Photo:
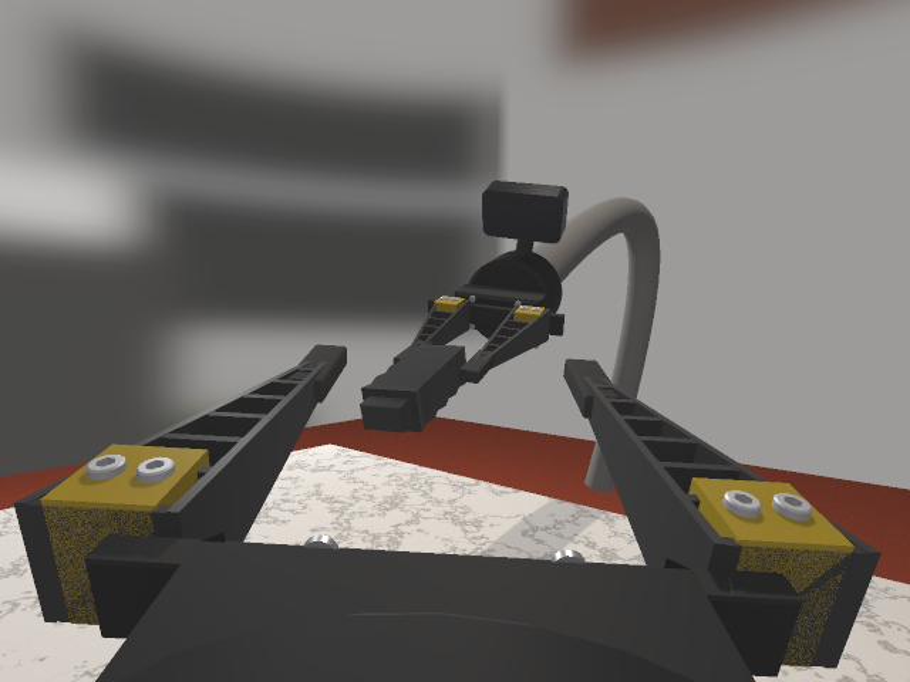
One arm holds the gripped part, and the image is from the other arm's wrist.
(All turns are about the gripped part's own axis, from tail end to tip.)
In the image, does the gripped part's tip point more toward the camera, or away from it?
toward
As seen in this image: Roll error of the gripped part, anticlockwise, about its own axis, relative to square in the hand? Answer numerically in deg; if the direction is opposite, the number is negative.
7
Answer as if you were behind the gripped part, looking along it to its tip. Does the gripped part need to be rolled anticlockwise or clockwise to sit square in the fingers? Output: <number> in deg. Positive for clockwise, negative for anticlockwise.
-7
